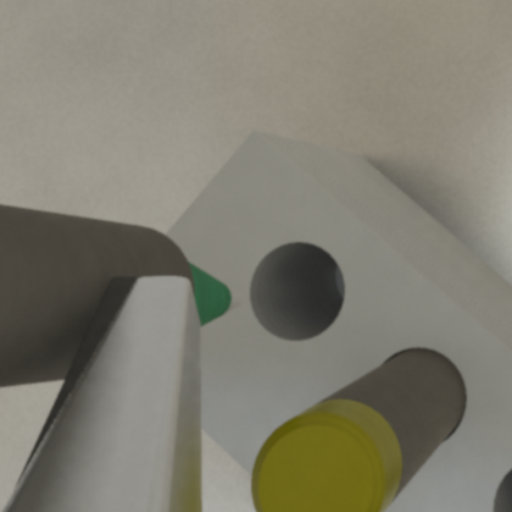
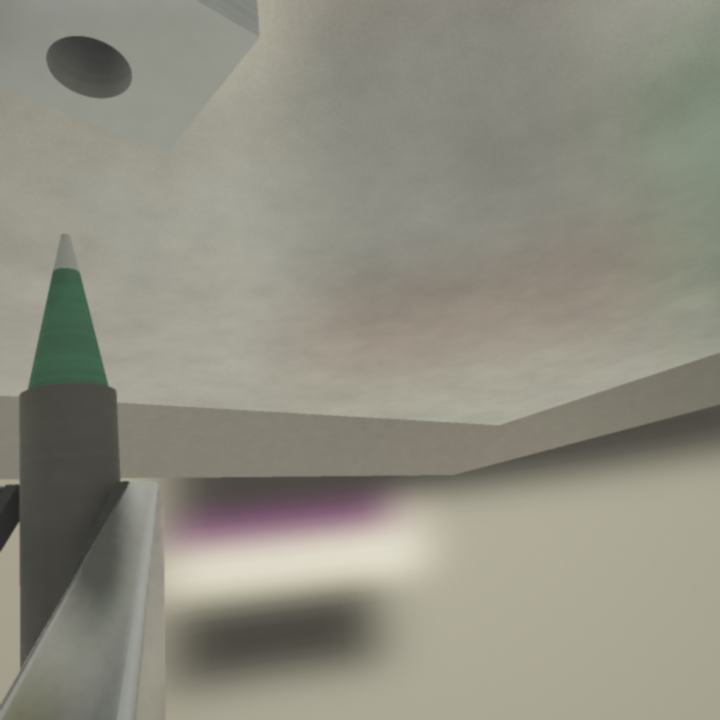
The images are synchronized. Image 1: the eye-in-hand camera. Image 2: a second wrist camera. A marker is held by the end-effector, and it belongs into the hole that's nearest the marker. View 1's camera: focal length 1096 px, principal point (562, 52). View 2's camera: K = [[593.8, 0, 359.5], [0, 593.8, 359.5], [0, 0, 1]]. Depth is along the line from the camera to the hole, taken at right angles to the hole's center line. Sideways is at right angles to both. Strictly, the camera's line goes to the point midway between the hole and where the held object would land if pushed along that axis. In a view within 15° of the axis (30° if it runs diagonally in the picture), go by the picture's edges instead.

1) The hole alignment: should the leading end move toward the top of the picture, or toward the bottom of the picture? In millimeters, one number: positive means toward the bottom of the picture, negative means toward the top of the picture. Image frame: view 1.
+0.5

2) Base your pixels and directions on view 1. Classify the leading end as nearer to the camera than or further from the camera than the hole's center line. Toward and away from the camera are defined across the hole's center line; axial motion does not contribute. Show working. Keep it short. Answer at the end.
View 1: leading end at (237, 300), hole at (297, 291)
View 2: leading end at (65, 235), hole at (90, 69)
Let g be the gap along the axis, d the offset away from view 1's camera, and s the offset downward in view 1
s ≈ -0.5 mm
In view 1 it looks 6.2 mm out along the axis: 0.3 g + 0.96 d = 6.2
In view 2 it looks 23.7 mm out along the axis: 0.72 g - 0.4 d - 0.57 s = 23.7
Solving: g = 30.8 mm, d = -3.2 mm
Answer: nearer

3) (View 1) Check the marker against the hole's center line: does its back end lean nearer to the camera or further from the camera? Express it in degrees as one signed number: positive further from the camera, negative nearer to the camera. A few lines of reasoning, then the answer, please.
Leading end at (237, 300)
30 mm back along its center line: (92, 297)
If it were straight, that would be at (104, 328)
The difference has a component of 8.5 px further from the camera
At about 12.34 px/mm, that's 8.5 / 12.34 = 0.7 mm
Its back end leans asin(0.7 / 30) = 1° that way, so its leading end points nearer to the camera
Answer: +1

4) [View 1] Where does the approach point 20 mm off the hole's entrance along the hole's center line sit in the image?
(245, 302)

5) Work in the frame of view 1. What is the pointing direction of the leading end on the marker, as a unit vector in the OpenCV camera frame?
[0.10, 0.22, 0.97]

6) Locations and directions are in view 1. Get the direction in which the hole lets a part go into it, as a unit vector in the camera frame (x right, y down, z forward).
[0.06, 0.15, 0.99]

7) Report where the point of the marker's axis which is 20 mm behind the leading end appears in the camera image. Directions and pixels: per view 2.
(68, 362)

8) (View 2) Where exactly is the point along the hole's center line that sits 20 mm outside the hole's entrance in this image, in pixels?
(85, 169)

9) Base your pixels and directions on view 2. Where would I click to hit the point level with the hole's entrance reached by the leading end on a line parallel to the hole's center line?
(75, 75)

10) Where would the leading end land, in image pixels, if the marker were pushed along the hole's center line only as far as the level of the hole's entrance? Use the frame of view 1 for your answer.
(318, 282)
